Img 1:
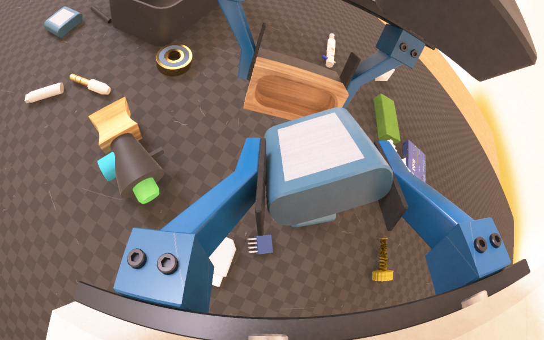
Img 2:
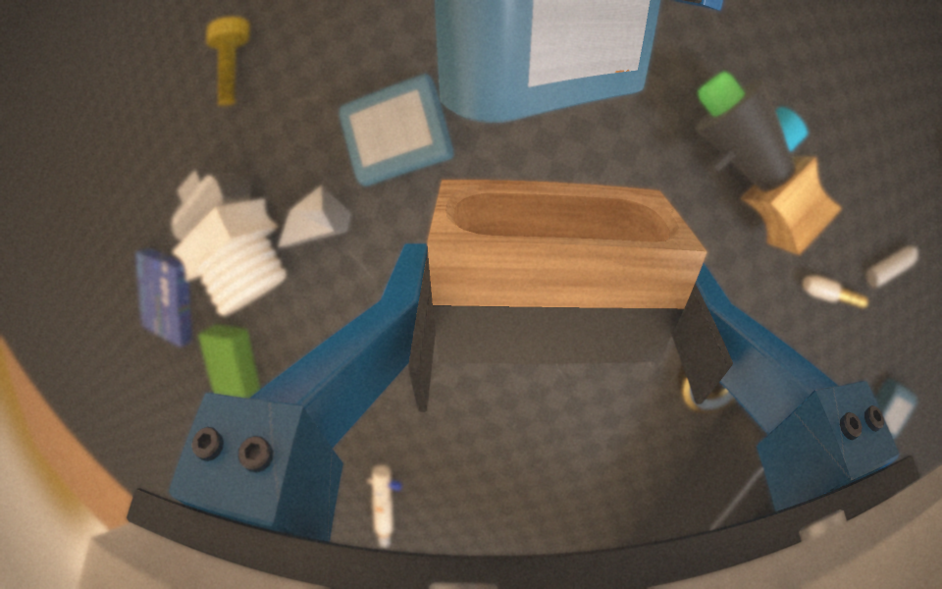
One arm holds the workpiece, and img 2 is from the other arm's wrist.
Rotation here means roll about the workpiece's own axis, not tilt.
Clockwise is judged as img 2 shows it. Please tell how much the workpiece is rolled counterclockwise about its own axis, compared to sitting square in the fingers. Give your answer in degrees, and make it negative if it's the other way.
19
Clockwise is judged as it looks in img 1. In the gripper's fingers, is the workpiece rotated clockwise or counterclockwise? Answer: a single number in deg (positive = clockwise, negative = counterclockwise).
-19
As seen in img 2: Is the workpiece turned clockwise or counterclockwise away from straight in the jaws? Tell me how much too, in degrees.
19° counterclockwise
